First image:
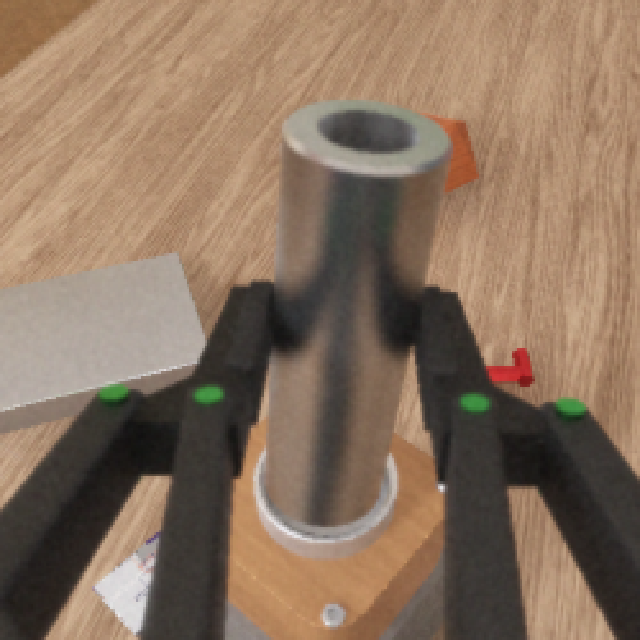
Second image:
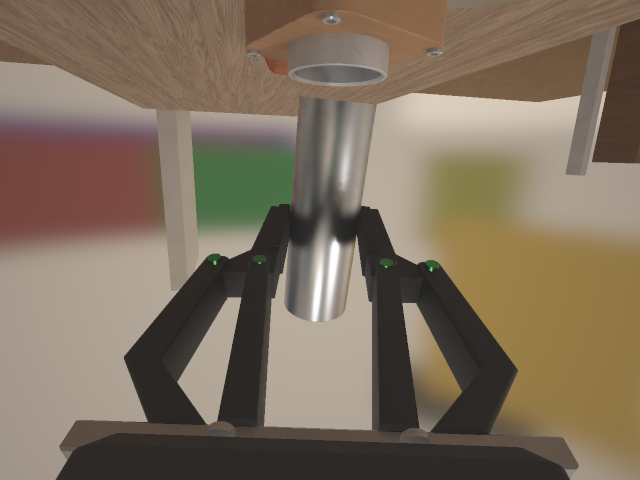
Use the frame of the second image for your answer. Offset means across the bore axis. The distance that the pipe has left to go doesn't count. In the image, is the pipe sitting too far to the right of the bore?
Yes
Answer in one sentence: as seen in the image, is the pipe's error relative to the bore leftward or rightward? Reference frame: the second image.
Its error is rightward.
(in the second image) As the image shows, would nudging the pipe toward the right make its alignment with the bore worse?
Yes
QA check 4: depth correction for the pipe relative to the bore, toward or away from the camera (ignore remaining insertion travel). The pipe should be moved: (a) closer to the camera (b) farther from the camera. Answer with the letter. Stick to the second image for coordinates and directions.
b
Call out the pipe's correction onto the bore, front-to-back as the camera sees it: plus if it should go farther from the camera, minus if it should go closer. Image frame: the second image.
+7.1 mm
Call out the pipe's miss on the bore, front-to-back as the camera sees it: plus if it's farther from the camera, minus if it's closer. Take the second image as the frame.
-7.1 mm
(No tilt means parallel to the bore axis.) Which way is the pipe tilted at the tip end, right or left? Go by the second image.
Right
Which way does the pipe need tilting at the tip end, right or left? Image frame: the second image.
Left
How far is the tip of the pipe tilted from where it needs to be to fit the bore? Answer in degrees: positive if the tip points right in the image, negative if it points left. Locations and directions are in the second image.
+5°
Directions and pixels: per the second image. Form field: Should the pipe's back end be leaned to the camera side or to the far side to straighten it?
The back end should be leaned 8° to the camera side.
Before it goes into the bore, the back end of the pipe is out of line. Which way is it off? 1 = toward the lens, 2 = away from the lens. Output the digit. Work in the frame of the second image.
2
